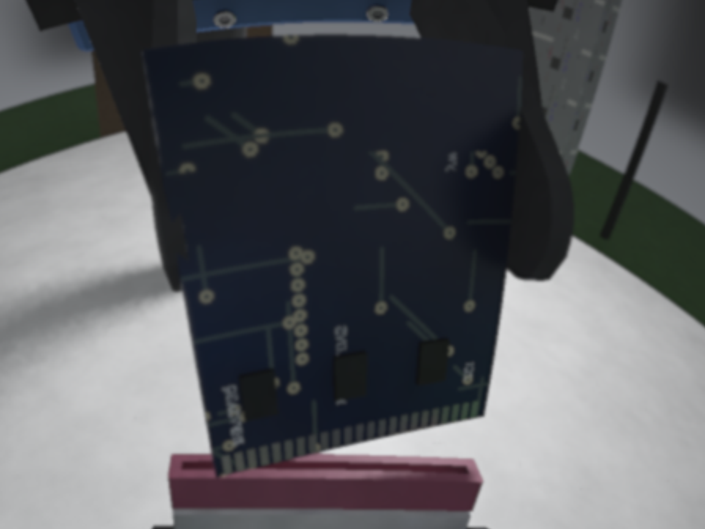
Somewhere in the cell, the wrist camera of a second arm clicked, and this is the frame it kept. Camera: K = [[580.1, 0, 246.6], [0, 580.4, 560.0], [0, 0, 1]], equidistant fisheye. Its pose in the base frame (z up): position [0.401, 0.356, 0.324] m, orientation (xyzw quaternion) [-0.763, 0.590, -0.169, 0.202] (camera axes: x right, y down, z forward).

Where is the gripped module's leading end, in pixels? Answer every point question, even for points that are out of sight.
[358, 441]
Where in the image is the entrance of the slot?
[329, 465]
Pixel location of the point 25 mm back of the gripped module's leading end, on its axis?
[361, 301]
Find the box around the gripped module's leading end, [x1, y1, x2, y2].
[217, 413, 482, 478]
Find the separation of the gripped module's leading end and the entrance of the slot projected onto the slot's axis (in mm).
4.2
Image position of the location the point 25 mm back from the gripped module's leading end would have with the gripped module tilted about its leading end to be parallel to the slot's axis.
[378, 301]
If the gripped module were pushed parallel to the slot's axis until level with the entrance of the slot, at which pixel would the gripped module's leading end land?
[355, 461]
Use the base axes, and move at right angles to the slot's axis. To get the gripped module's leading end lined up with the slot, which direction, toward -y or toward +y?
+y
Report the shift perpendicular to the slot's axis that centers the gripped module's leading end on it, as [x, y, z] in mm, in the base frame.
[-2.4, 4.1, 0.2]
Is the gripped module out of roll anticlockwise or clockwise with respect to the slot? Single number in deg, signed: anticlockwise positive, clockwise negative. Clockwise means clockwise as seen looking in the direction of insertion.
15
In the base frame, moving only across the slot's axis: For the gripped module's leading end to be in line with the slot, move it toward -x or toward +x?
-x
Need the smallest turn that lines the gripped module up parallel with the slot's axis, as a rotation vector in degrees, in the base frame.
[5, 1, -1]
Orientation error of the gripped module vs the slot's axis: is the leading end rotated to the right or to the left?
Right
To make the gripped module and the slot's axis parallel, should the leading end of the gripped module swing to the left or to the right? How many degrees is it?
6° left
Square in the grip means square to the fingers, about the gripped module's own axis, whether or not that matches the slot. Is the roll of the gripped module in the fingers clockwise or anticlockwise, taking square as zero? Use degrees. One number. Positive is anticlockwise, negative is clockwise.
15
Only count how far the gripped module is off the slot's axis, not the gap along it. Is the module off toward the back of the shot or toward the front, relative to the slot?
Toward the back
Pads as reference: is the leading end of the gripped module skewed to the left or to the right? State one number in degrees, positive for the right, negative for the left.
0
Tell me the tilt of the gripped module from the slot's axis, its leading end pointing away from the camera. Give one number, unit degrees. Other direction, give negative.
1
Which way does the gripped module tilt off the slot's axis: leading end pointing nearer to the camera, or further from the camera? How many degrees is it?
1° further
